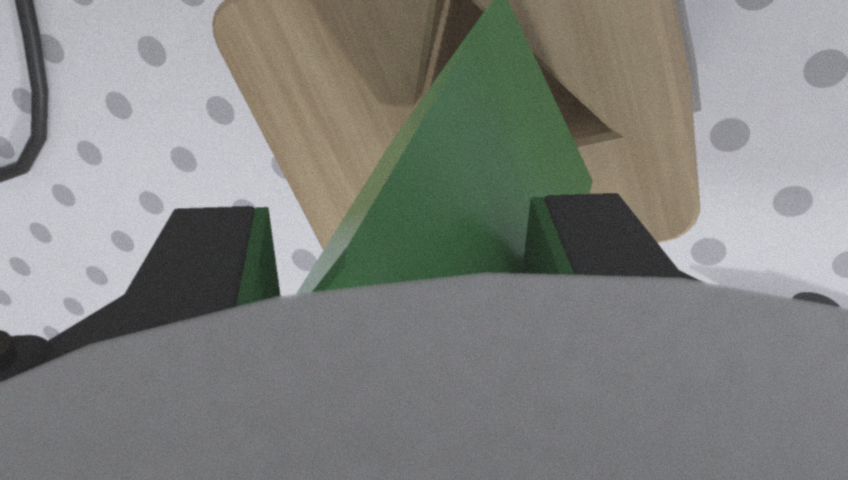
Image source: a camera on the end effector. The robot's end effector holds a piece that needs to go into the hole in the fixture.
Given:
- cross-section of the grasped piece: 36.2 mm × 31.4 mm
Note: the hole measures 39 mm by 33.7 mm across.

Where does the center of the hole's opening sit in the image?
[484, 101]

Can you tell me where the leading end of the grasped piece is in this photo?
[494, 106]

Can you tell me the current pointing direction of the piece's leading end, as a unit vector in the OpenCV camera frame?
[0.33, -0.66, 0.67]

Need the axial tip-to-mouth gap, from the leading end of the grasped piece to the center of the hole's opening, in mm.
5 mm

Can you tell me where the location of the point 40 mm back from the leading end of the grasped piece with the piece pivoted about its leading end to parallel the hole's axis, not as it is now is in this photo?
[434, 242]

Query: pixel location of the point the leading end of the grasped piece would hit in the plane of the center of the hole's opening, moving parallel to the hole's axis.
[499, 94]

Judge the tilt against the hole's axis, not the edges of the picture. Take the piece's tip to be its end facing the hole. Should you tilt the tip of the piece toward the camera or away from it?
away

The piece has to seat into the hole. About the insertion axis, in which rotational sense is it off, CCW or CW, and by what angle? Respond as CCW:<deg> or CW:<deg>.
CW:24

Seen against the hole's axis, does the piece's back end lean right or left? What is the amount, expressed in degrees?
left, 1 degree

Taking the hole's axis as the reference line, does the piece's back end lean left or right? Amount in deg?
left, 1 degree

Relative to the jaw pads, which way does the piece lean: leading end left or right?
right

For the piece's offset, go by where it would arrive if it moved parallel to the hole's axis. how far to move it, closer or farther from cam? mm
farther, 2 mm

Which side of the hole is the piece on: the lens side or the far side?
the lens side
